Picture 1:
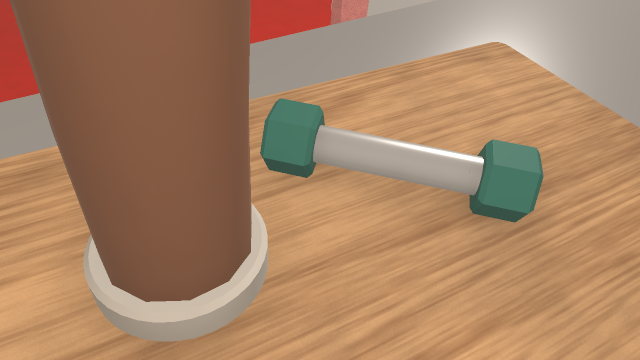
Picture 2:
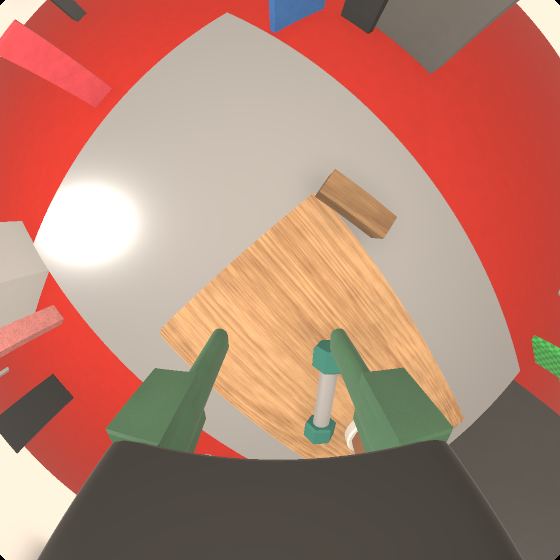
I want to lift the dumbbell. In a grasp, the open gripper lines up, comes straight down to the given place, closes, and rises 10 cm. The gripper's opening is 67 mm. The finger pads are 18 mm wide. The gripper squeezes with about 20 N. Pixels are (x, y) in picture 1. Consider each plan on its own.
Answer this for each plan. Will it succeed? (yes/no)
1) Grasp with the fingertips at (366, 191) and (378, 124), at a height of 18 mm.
yes
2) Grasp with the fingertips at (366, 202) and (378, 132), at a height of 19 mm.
yes
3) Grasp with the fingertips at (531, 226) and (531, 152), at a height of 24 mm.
no
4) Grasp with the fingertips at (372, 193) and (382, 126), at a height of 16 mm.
yes
